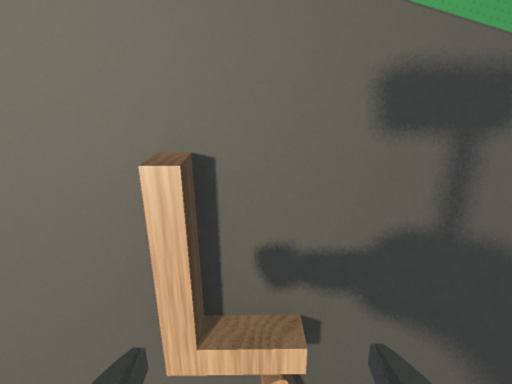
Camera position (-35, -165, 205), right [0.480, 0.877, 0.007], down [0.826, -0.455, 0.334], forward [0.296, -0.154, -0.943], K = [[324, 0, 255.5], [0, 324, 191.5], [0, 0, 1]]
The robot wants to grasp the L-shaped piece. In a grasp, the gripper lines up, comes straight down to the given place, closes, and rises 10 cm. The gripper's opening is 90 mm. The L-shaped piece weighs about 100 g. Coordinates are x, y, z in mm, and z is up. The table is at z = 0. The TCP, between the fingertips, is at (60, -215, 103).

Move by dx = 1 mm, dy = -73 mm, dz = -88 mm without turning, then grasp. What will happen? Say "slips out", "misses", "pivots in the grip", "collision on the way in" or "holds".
holds

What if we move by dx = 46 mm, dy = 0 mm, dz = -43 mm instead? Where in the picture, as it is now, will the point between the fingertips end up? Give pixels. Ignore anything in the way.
(295, 349)

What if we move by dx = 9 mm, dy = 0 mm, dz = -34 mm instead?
(265, 314)
